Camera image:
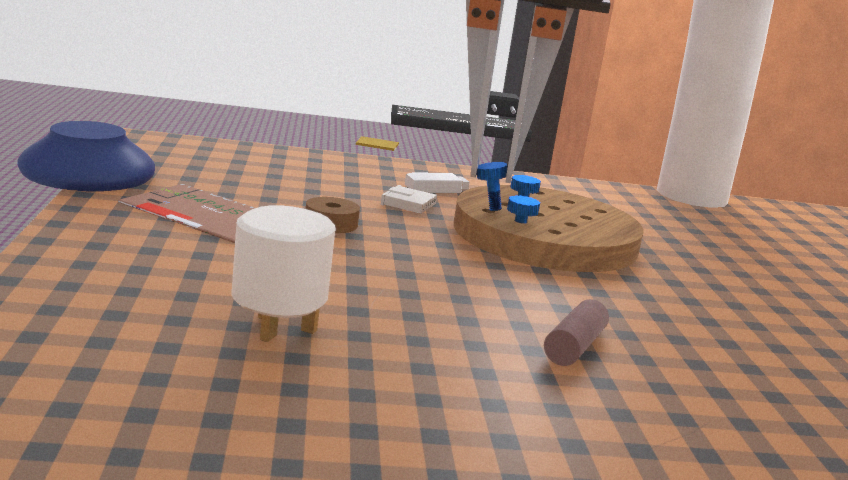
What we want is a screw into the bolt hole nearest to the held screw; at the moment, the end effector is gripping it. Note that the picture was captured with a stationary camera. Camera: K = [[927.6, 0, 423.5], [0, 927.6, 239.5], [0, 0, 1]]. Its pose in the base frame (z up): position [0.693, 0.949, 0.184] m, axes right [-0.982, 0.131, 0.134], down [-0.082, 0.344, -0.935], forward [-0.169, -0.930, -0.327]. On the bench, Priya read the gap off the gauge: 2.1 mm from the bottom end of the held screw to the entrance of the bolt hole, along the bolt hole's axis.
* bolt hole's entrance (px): (488, 210)
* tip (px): (495, 209)
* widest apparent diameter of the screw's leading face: 12 px
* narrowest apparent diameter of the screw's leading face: 3 px
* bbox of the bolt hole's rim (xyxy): [481, 208, 495, 213]
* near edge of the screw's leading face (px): (495, 211)
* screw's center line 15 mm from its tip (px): (493, 185)
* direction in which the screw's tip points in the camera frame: [0.11, 0.95, 0.29]
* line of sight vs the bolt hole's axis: 73°
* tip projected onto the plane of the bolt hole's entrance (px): (495, 212)

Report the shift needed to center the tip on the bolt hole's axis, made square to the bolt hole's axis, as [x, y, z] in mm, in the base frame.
[3.7, -2.6, 0.0]

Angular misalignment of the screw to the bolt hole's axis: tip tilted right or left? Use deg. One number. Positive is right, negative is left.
14

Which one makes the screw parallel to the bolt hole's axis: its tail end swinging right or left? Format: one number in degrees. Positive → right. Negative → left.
14

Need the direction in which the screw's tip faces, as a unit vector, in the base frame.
[-0.23, 0.07, -0.97]

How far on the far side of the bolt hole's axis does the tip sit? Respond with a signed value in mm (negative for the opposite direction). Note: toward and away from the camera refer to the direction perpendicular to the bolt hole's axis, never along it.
-1.6

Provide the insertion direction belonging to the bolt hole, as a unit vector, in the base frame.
[0.00, 0.00, -1.00]

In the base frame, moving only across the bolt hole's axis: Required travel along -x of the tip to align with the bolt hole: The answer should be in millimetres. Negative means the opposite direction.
-3.7

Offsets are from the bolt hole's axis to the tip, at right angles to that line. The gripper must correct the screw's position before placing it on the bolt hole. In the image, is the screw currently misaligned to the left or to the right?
To the right

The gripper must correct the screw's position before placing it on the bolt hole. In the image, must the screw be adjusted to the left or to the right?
To the left
